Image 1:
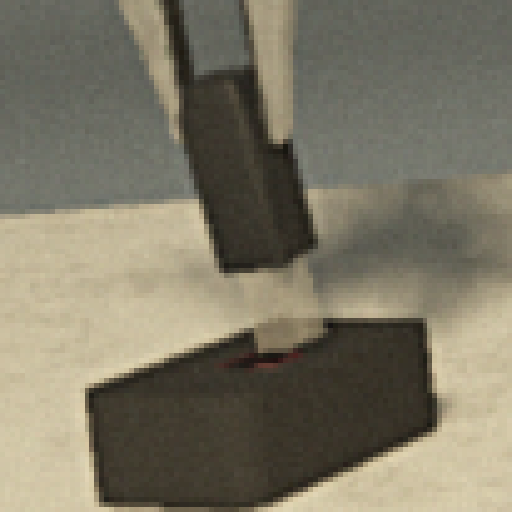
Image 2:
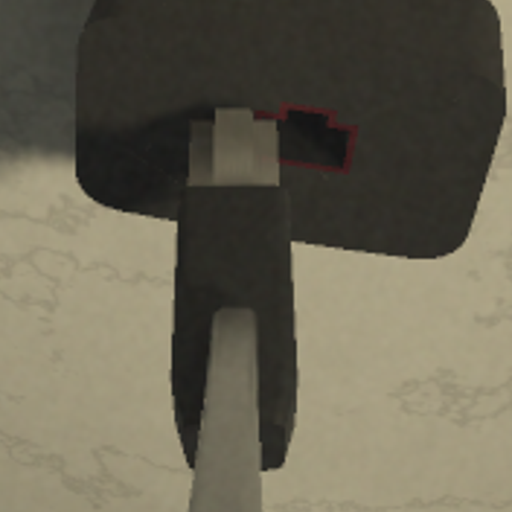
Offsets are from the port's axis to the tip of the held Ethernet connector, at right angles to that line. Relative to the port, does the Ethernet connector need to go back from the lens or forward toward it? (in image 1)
Forward toward the lens, 7.2 mm.
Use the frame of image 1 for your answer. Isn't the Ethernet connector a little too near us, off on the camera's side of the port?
No
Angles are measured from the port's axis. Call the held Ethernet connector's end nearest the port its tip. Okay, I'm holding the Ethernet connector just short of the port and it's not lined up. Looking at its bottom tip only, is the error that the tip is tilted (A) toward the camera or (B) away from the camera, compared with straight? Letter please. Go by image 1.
B
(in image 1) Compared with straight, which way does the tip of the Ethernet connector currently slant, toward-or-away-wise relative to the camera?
Away from the camera
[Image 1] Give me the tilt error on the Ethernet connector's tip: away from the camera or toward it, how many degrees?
Away from the camera, 5°
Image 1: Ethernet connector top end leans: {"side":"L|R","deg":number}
{"side":"L","deg":8}
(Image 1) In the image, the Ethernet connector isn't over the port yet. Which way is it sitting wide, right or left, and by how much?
Right, 6.1 mm
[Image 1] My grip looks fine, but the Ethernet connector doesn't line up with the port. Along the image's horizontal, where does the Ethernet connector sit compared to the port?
To the right of it.
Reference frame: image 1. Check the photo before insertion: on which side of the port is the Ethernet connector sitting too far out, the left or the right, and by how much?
The right, 6.1 mm
